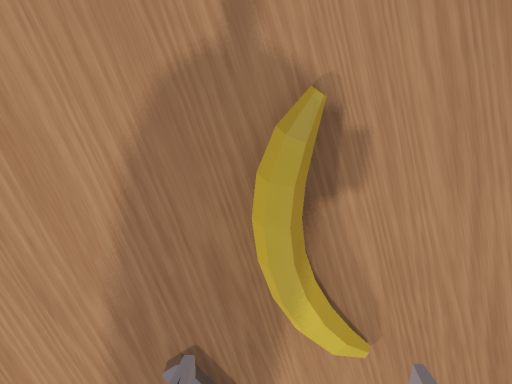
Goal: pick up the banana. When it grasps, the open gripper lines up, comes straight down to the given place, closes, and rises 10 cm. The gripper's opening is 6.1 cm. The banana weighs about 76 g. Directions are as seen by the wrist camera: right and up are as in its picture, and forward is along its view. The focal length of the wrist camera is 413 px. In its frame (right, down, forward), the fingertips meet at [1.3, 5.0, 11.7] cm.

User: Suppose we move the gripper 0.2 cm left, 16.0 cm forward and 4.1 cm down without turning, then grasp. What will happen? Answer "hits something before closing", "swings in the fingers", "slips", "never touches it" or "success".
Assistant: hits something before closing
